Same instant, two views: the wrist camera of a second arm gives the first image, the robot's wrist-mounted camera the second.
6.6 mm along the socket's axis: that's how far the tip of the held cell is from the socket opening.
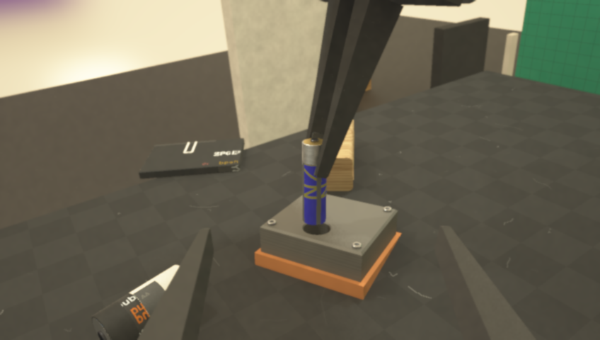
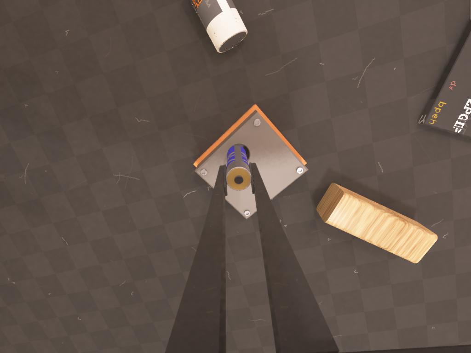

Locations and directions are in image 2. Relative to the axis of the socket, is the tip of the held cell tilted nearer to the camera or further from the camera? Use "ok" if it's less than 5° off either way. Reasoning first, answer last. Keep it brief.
Tip at [236, 154]
50 mm back along its center line: [238, 179]
If it were straight, that would be at [237, 178]
The difference has a component of 0.7 px further from the camera
At about 1.66 px/mm, that's 0.7 / 1.66 = 0.4 mm
Its back end leans asin(0.4 / 50) = 0° that way
=> ok
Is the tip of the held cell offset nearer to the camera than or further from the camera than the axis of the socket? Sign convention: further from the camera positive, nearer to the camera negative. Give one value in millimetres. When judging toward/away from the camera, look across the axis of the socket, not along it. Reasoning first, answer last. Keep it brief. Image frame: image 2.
Image 2: tip at [236, 154], socket at [238, 155]
Image 1: tip at [314, 220], socket at [316, 227]
Let g be the gap along the axis, d the offset away from image 2's camera, and s the offset to the right in image 2
s ≈ -1.9 mm
In image 2 it looks -0.6 mm out along the axis: 0.27 g + 0.96 d + 0.02 s = -0.6
In image 1 it looks 4.5 mm out along the axis: 0.88 g + 0.19 d + 0.44 s = 4.5
Solving: g = 6.6 mm, d = -2.4 mm
=> -2.4
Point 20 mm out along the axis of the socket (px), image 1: [316, 198]
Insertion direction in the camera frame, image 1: [0.01, 0.93, 0.36]
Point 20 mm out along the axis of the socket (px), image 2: [239, 162]
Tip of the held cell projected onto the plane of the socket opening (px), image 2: [236, 152]
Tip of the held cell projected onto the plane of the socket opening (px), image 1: [314, 229]
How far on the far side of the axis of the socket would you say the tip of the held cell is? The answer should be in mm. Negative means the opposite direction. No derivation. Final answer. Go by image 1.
-2.7
